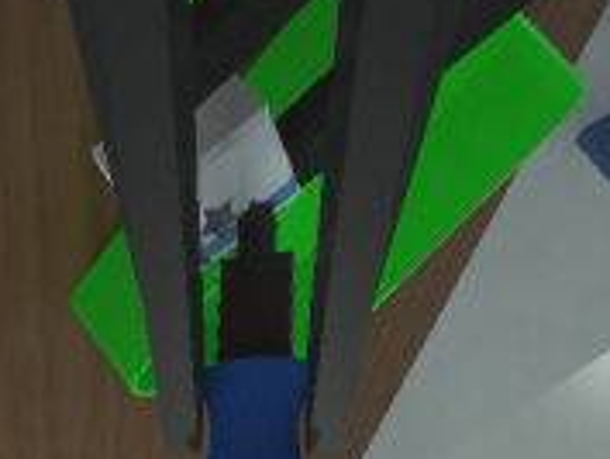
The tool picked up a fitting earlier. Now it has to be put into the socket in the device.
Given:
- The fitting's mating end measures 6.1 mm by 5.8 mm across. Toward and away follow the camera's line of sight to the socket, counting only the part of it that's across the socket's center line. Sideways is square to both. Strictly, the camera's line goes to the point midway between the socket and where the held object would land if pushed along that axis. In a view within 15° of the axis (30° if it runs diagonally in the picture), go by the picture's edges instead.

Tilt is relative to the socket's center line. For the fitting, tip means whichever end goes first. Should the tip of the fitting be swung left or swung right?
It should be swung left.
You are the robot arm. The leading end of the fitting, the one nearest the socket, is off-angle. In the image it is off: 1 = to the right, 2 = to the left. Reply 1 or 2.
1
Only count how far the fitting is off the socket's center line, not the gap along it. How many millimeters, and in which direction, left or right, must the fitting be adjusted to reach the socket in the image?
5.4 mm, left
